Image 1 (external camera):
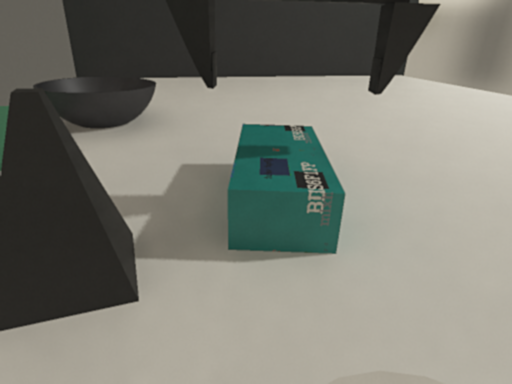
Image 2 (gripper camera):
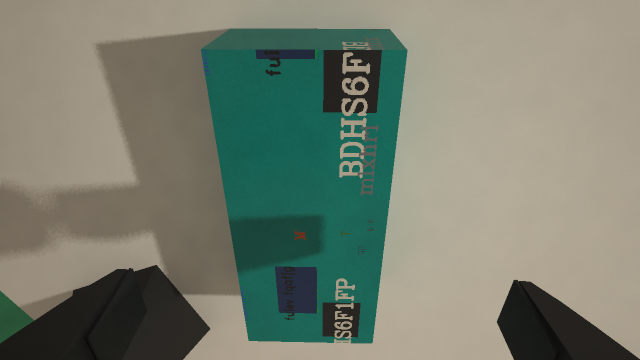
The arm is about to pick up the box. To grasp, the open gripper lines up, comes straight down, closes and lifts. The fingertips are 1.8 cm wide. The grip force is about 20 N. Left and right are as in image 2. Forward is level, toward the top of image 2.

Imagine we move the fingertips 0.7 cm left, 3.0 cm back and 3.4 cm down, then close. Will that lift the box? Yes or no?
No

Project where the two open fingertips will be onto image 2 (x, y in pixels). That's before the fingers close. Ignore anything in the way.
[179, 276] and [435, 283]

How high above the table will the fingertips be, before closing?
4.3 cm

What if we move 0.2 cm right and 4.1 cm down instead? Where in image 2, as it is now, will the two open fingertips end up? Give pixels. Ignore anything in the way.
[194, 207] and [466, 214]

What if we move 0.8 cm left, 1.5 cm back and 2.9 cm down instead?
[164, 259] and [441, 267]

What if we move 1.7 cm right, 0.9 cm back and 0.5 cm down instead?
[210, 298] and [546, 308]
